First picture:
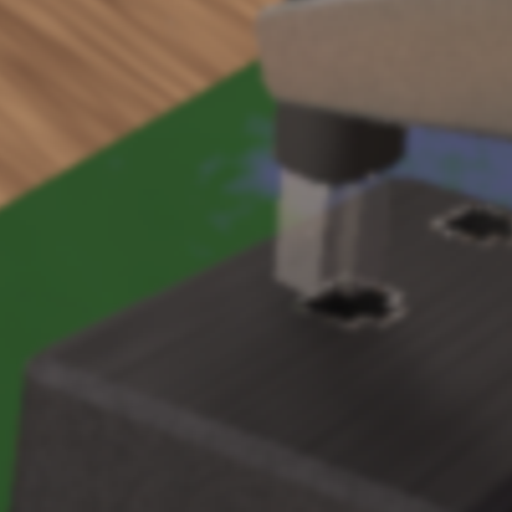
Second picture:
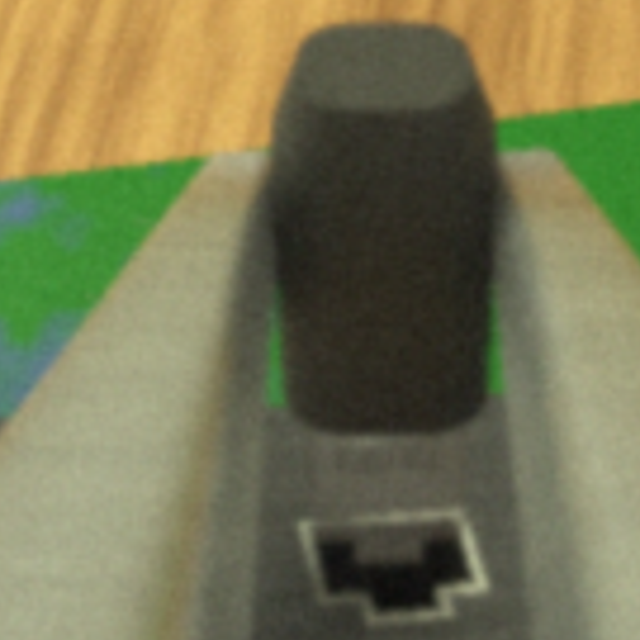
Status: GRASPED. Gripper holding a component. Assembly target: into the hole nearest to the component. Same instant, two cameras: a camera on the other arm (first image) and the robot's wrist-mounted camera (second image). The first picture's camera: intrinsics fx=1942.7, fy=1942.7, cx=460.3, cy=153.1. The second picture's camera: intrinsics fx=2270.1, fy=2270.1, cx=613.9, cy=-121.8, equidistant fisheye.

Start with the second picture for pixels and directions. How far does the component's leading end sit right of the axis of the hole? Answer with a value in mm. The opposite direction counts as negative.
-1.1
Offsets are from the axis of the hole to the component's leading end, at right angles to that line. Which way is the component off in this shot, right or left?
It's off to the left.
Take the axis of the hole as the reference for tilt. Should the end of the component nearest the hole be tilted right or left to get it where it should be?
left
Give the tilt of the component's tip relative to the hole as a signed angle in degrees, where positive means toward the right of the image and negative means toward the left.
+8°
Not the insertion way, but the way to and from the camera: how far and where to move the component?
2.6 mm closer to the camera
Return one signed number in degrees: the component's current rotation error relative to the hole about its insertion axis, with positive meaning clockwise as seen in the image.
12
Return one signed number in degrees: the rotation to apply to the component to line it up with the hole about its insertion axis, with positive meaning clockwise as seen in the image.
-12
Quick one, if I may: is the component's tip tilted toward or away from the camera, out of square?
Away
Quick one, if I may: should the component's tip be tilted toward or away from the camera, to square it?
Toward
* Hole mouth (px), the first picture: (347, 300)
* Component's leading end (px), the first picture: (329, 273)
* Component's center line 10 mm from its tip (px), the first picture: (336, 197)
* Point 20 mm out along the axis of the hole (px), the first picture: (374, 138)
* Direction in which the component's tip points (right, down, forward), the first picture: [-0.10, 0.90, 0.43]
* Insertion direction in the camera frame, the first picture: [-0.17, 0.94, 0.30]
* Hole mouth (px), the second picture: (392, 556)
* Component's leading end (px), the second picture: (388, 509)
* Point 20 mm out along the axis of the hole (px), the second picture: (429, 381)
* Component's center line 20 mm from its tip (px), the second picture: (385, 333)
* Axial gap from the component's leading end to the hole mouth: 2.5 mm
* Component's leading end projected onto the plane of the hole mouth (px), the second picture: (383, 529)
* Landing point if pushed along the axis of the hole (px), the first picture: (326, 293)
